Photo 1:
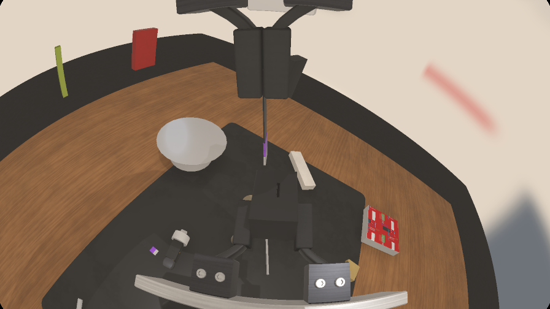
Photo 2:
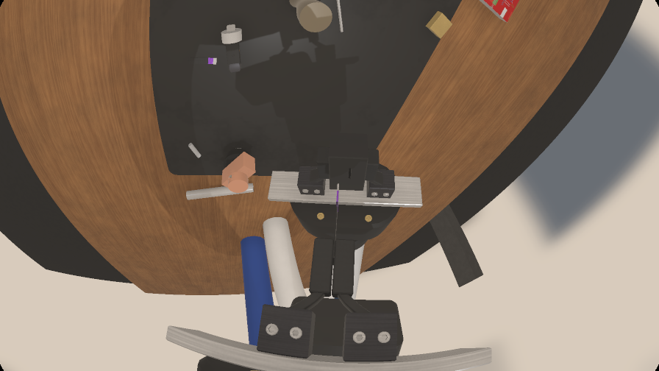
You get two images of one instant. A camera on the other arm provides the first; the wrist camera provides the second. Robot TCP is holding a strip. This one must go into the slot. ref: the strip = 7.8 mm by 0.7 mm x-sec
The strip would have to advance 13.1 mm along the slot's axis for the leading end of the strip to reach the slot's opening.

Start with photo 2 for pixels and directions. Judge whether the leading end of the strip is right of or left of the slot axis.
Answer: Left
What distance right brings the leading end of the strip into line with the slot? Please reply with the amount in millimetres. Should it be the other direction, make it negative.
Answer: +5.3
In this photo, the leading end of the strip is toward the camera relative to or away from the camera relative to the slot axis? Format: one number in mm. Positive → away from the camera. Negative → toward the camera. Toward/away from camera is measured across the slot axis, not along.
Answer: -4.6
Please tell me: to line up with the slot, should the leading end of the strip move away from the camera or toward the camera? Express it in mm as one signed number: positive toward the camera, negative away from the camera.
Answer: -4.6
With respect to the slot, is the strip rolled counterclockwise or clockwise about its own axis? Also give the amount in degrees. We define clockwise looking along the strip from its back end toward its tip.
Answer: 0°
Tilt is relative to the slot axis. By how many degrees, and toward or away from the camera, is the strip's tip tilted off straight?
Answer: 4 degrees, away from the camera.
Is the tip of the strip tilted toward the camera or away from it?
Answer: away
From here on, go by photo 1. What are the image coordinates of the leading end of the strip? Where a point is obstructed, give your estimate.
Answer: (265, 159)
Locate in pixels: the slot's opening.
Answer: (278, 189)
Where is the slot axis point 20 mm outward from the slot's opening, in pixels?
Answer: (279, 153)
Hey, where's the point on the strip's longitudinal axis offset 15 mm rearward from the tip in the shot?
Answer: (265, 125)
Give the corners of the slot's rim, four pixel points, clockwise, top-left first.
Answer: (277, 182), (279, 182), (279, 197), (276, 197)
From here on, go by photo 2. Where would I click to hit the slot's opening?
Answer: (349, 173)
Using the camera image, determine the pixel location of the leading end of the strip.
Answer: (338, 189)
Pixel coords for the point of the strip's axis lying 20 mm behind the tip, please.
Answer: (335, 226)
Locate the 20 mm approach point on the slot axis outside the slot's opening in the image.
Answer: (348, 207)
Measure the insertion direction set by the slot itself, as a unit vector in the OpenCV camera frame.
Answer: [0.07, -0.81, 0.59]
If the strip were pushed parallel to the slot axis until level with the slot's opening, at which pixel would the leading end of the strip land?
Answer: (339, 167)
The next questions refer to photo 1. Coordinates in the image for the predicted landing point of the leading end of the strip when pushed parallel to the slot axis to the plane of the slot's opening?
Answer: (266, 181)
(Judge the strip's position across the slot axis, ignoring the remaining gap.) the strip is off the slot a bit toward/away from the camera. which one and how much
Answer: away, 4.9 mm
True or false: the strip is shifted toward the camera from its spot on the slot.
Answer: False
